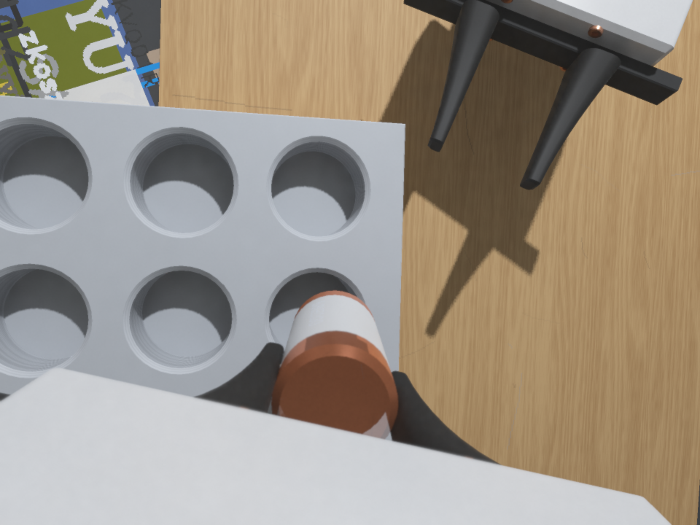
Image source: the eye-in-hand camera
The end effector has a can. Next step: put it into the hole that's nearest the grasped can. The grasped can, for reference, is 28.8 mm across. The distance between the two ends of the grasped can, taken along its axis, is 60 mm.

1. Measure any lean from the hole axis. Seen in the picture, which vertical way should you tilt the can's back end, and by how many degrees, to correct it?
Up, 6°
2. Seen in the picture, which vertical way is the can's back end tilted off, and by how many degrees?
Down, 6°
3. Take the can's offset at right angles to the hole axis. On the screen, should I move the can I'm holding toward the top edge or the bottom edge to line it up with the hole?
top
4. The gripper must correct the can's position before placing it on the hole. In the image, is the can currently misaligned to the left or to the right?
To the right
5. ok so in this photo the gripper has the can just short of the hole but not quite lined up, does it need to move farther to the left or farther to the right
farther to the left
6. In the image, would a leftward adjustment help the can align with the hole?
Yes
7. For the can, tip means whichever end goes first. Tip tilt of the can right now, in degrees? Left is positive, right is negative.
-9°
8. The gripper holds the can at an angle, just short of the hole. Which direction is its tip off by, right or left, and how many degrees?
Right, 9 degrees
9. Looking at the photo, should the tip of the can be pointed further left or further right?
It should be pointed further left.
